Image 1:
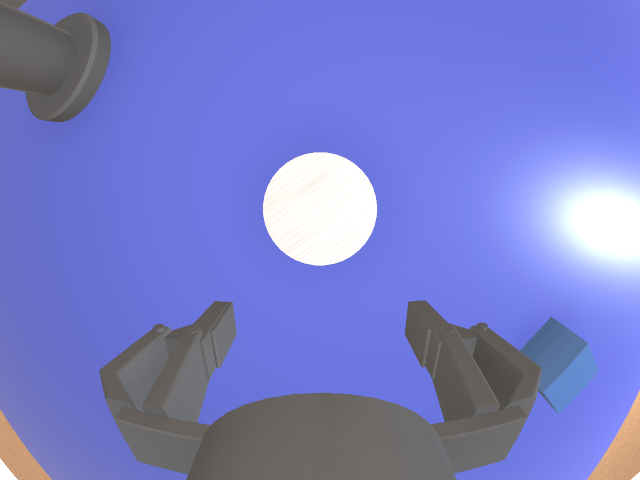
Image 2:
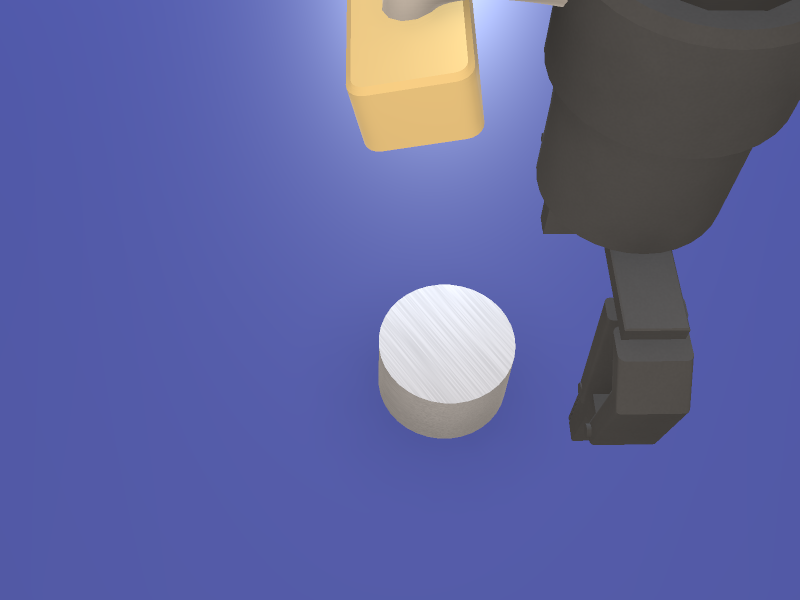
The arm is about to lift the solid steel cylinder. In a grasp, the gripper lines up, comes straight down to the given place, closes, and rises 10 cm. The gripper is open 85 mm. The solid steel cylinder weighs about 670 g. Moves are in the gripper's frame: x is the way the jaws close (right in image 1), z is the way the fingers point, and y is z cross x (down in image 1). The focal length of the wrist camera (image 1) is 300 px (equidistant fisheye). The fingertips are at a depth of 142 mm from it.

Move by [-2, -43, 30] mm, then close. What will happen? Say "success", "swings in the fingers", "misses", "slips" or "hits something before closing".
success

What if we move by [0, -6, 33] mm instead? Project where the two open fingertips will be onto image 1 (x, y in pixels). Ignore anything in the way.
[248, 284] and [392, 284]
